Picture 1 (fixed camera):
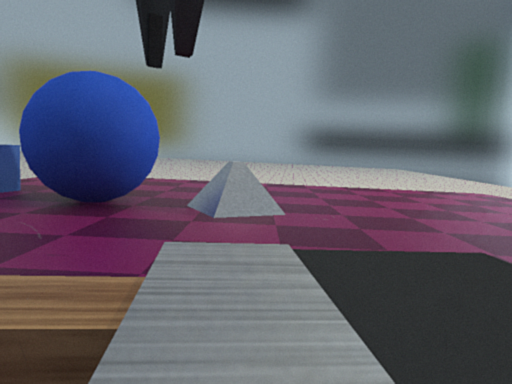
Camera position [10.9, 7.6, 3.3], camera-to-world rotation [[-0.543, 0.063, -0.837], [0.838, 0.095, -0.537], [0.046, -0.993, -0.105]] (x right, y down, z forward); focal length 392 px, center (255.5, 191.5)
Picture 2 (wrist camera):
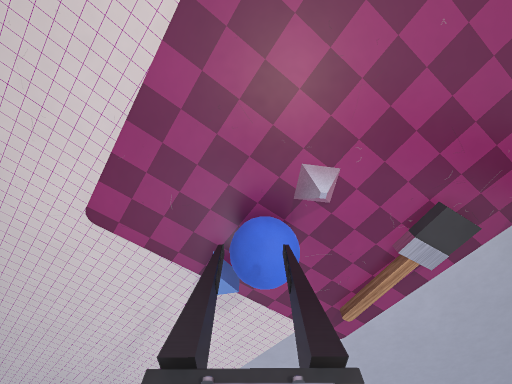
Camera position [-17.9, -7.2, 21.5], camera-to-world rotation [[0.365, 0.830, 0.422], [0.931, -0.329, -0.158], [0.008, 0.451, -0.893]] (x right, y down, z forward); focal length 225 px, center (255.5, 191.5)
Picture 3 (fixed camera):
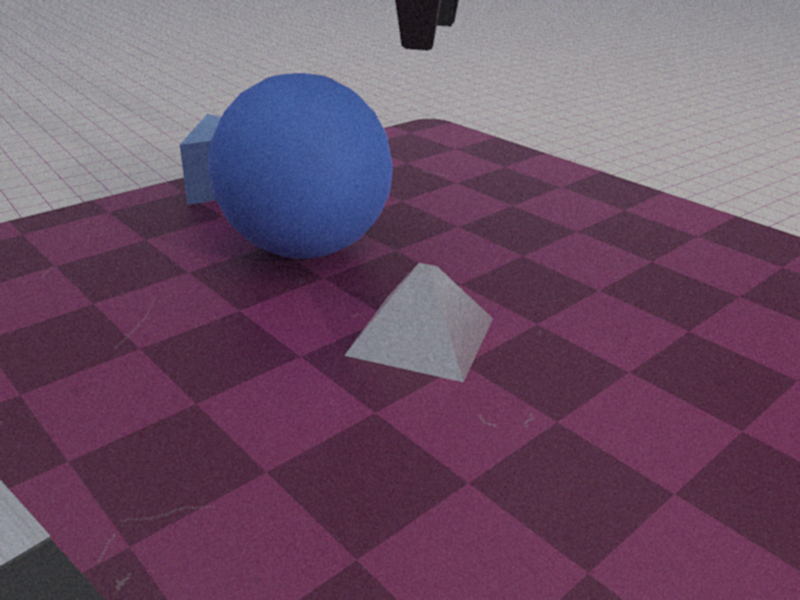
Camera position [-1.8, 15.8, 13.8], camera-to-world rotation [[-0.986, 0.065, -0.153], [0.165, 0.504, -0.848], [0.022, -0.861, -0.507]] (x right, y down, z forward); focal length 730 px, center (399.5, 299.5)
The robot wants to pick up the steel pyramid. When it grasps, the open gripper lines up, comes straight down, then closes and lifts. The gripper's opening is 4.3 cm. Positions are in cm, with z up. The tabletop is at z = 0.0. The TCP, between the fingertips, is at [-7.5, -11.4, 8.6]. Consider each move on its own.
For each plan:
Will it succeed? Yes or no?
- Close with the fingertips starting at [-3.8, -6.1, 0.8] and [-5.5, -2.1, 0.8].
No
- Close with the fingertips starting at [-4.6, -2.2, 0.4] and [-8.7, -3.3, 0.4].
No
